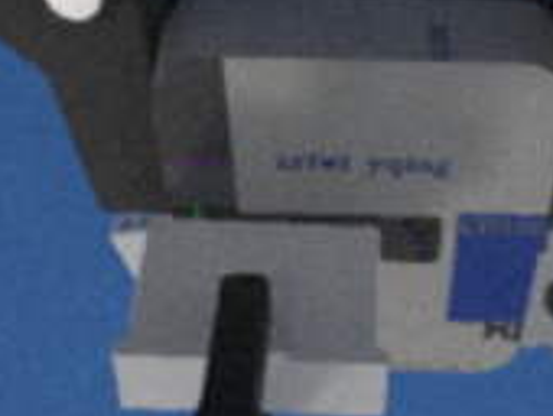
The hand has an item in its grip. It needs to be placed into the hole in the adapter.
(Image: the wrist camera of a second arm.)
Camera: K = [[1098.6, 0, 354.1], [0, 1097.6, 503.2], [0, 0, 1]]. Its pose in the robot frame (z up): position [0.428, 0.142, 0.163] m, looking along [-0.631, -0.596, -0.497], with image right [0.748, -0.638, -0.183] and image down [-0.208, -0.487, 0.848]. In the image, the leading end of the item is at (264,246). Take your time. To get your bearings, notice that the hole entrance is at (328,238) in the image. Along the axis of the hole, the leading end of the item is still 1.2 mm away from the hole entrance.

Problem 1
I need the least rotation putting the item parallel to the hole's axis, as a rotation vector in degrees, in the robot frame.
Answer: [4, -4, -1]

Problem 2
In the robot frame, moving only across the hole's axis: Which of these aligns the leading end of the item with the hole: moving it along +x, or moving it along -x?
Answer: +x

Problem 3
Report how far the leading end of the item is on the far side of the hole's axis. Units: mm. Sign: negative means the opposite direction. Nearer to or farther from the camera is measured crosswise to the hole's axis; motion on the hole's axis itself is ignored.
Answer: +1
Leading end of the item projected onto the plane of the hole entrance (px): (265,238)

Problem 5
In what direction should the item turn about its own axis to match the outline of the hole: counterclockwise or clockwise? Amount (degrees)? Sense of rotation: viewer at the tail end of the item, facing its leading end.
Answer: Counterclockwise, 2°

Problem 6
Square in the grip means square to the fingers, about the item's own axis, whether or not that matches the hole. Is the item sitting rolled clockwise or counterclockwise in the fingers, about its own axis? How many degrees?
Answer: 0°

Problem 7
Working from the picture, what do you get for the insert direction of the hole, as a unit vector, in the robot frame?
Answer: [-0.14, 0.10, -0.99]

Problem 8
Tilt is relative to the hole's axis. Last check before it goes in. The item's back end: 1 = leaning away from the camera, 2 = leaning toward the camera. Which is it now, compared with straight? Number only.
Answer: 2
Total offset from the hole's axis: 7 mm
